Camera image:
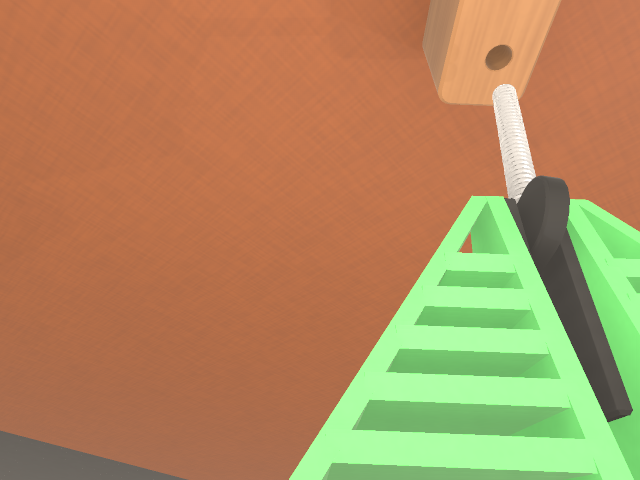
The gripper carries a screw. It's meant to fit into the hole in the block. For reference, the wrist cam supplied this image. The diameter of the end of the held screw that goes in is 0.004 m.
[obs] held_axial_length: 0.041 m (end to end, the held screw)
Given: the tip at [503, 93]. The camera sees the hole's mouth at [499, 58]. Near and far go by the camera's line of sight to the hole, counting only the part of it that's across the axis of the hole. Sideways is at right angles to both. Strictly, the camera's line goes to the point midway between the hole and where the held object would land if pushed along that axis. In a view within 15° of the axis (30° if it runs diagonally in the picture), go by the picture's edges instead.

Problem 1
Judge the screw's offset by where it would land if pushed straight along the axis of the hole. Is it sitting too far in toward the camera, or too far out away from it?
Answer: Too far out away from it
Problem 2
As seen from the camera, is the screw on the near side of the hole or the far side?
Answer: far
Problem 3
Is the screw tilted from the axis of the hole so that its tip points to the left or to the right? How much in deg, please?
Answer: 7° right
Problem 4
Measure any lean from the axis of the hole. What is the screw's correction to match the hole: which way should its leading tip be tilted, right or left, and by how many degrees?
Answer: Left, 7 degrees
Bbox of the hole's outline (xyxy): [485, 45, 512, 70]
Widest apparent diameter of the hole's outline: 29 px
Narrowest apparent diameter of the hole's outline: 22 px
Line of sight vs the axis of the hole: 30°
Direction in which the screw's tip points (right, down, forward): [0.20, -0.71, 0.67]
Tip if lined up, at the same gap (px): [511, 79]
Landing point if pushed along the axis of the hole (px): [492, 72]
